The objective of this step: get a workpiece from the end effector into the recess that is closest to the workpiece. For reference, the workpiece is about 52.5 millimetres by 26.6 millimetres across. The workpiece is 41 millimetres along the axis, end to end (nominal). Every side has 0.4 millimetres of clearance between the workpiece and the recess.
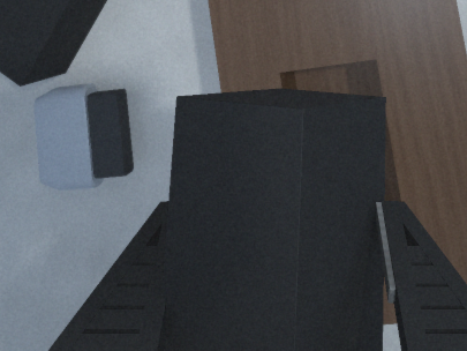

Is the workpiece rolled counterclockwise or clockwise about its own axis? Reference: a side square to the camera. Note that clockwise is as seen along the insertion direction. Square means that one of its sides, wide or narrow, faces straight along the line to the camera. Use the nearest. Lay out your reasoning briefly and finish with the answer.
Across its leading end, its midline runs from (323, 346) to (331, 92)
Square to the camera, that would run from (381, 344) to (280, 103)
So it's rolled about 30° clockwise
So: clockwise

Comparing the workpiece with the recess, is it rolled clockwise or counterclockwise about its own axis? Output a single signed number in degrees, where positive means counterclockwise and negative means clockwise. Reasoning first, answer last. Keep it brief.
Across its leading end, its midline runs from (323, 346) to (331, 92)
Matched to the recess, that would run from (342, 349) to (313, 92)
So it's rolled about 10° clockwise
So: -10

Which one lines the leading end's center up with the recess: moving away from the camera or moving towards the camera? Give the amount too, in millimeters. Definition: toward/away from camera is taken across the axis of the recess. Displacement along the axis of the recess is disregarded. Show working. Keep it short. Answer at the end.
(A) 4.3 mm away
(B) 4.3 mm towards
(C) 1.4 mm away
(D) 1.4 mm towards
Leading end at (327, 214), recess at (343, 164)
Gap along the axis ≈ 33.9 mm
Pushed straight in, it lands at (343, 170)
Its miss has a component of 5.1 px away from the camera
Scale that way ≈ 3.71 px/mm
Offset = 5.1 / 3.71 = 1.4 mm
So: D
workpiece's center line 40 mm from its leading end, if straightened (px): (297, 302)
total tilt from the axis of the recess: 19 degrees
